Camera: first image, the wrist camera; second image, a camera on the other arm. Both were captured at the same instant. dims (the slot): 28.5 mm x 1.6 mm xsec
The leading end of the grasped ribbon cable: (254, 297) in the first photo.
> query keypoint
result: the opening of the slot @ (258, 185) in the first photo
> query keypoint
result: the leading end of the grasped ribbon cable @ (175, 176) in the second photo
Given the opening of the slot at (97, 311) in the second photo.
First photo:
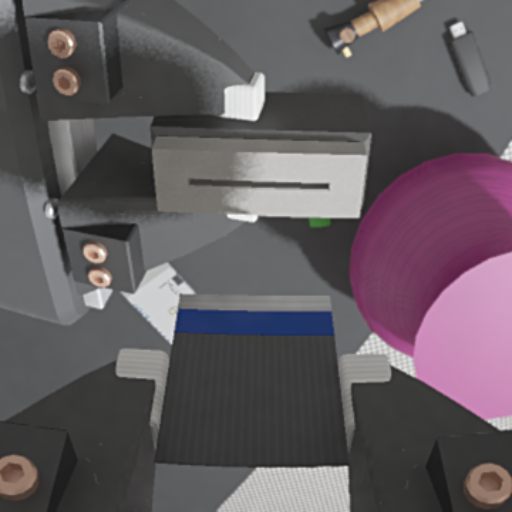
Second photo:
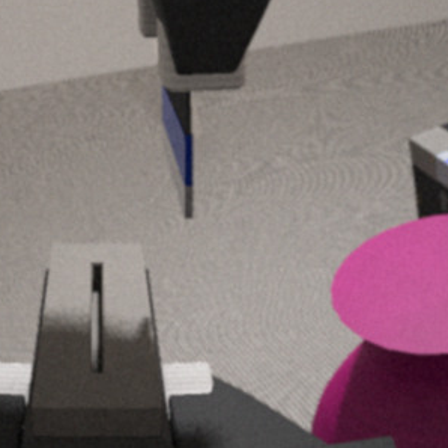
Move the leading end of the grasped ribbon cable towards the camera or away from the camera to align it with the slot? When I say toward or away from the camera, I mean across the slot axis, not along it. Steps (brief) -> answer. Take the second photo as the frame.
The second photo: leading end at (175, 176), slot at (97, 311)
The first photo: leading end at (254, 297), slot at (258, 185)
Let g be the gap along the axis, d the offset away from the second photo's camera, and s the offset to the right in the second photo
s ≈ 10.5 mm
In the second photo it looks 17.8 mm out along the axis: 0.83 g + 0.56 d - 0.04 s = 17.8
In the first photo it looks 0.8 mm across the axis (right is positive): 1.0 d - 0.02 s = 0.8
Solving: g = 21.3 mm, d = 1.0 mm
Answer: Towards
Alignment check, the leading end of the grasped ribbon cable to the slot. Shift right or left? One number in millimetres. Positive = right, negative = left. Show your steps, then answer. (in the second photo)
Leading end at (175, 176), slot at (97, 311)
Gap along the axis ≈ 21.3 mm
Pushed straight in, it lands at (168, 309)
Its miss has a component of 71.8 px right
Scale that way ≈ 6.81 px/mm
Offset = 71.8 / 6.81 = 10.5 mm
Answer: -10.5
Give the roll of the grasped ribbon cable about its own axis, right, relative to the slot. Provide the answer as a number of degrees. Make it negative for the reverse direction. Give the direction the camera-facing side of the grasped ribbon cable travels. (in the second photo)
0
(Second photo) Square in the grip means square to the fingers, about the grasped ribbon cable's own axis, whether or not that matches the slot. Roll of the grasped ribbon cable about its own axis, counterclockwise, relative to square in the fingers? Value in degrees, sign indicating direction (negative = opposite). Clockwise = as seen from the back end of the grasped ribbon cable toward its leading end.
0
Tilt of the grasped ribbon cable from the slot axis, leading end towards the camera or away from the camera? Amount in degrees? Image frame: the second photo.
2 deg towards
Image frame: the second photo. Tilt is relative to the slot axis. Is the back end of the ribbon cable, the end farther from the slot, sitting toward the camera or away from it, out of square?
Away from it
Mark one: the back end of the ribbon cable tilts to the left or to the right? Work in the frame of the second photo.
left
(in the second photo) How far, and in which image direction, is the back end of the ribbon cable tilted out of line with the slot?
3° to the left
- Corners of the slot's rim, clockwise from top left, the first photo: (188, 179), (328, 183), (328, 190), (188, 185)
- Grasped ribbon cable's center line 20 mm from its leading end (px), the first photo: (253, 380)
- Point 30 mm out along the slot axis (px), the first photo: (250, 290)
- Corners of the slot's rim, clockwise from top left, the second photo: (92, 263), (101, 263), (103, 372), (90, 372)
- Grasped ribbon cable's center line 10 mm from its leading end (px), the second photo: (175, 104)
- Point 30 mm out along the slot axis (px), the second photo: (97, 115)
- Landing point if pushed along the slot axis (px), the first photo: (259, 225)
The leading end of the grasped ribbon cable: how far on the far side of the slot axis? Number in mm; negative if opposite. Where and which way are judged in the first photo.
10.6
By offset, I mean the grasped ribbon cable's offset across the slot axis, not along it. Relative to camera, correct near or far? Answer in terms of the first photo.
Near
